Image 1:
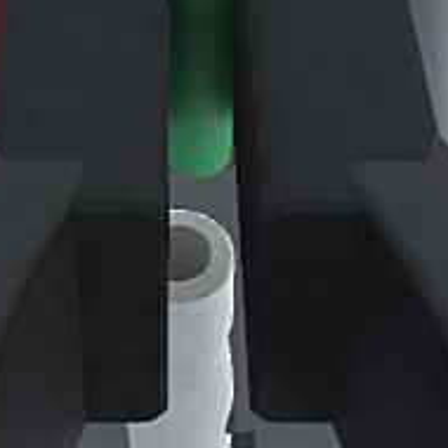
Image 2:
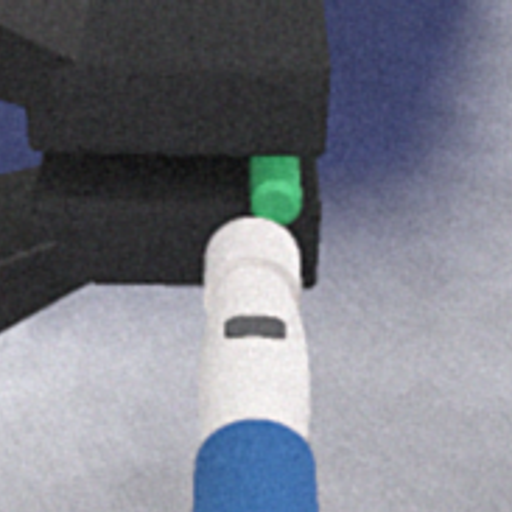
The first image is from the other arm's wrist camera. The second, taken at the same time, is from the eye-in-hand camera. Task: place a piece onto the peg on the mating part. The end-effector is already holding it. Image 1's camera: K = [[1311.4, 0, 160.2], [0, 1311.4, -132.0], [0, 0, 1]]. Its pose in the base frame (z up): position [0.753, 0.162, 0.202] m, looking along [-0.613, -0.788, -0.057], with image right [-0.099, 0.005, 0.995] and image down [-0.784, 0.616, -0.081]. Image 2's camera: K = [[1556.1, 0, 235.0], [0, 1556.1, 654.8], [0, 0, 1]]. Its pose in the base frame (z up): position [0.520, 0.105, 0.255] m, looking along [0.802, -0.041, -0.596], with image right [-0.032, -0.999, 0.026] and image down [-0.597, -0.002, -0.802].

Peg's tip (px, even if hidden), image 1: (197, 158)
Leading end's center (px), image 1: (177, 252)
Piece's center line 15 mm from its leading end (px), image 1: (179, 361)
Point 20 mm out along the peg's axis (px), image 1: (193, 313)
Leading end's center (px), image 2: (252, 260)
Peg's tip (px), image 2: (276, 206)
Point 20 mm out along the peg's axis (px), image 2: (281, 307)
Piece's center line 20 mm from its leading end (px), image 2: (253, 367)
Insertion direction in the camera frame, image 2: [0.00, -0.67, 0.74]
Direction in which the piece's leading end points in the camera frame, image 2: [0.00, -0.66, 0.75]
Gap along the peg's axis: 8.4 mm
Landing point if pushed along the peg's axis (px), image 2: (251, 220)
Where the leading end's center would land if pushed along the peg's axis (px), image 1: (178, 183)
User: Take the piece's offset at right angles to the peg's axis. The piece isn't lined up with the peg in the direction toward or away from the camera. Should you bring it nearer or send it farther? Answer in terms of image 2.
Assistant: Nearer
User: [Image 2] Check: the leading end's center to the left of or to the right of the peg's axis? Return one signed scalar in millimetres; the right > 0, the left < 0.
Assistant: -2.6
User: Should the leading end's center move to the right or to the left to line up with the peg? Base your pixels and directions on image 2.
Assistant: Right
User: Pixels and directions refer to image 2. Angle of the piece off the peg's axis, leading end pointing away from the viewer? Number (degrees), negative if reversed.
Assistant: 1
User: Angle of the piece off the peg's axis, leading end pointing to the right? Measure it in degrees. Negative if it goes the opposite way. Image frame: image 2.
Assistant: 0
